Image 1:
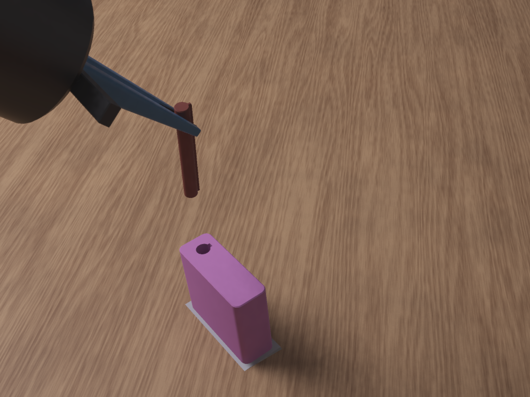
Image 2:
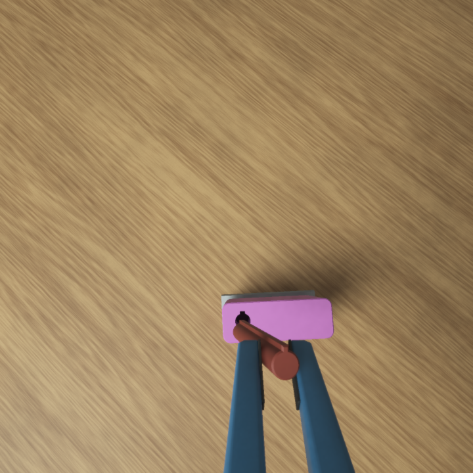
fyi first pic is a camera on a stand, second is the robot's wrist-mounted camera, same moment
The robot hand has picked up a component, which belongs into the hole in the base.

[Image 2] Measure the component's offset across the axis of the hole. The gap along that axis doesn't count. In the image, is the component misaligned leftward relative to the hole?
Yes
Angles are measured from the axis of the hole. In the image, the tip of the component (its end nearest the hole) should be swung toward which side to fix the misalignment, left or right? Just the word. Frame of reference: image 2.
right
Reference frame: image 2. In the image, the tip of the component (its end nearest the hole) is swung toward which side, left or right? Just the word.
left
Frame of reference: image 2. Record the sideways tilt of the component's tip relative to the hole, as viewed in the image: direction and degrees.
Left, 10°
